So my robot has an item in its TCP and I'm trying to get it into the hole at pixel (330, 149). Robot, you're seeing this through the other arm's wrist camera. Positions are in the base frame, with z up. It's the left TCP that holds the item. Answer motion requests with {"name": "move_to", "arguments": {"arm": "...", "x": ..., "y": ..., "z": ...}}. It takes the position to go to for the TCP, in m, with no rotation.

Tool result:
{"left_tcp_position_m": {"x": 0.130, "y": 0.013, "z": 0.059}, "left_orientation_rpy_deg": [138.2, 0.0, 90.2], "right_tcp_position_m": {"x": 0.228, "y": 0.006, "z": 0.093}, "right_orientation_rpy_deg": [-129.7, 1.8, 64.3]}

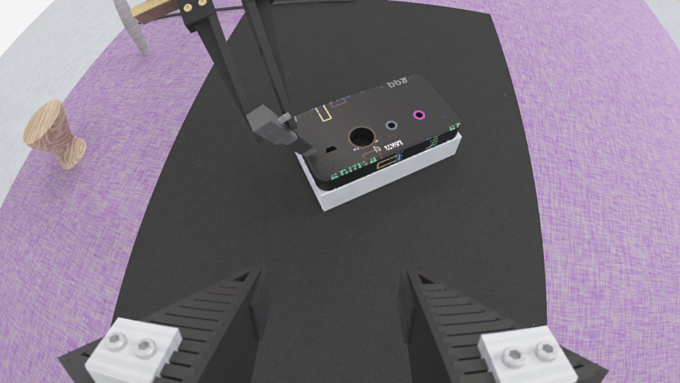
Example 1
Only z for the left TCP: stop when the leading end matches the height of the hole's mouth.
{"name": "move_to", "arguments": {"arm": "left", "x": 0.130, "y": 0.013, "z": 0.056}}
